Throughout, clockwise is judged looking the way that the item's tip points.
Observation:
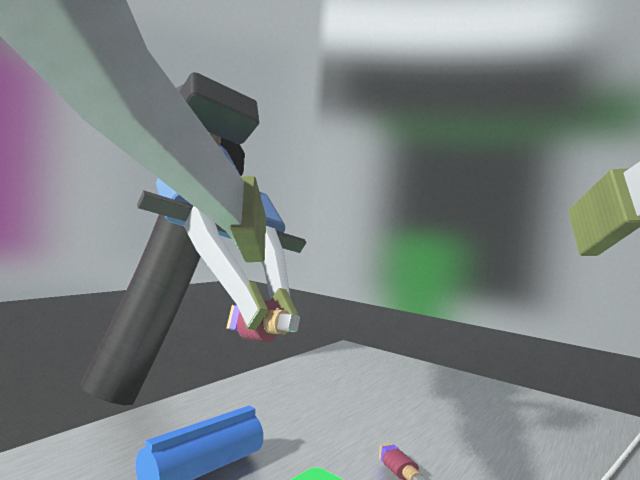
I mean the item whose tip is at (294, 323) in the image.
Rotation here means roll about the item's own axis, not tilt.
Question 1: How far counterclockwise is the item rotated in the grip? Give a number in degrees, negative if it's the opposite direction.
4.3
